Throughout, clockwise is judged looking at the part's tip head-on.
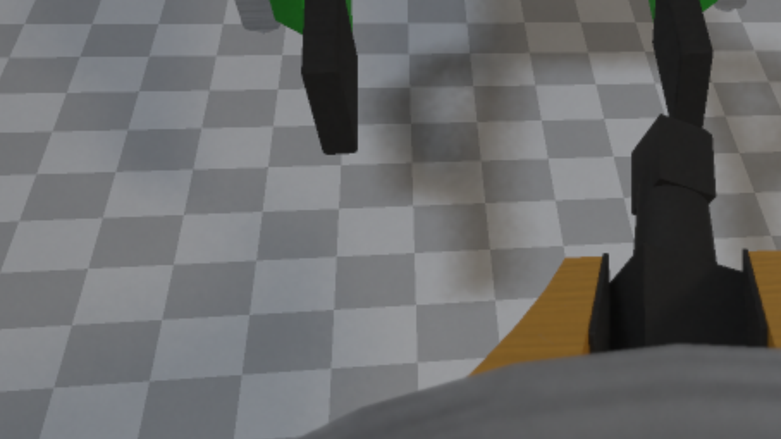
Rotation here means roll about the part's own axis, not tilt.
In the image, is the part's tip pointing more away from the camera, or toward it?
away
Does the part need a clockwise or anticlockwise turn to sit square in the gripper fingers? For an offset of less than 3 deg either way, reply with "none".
clockwise
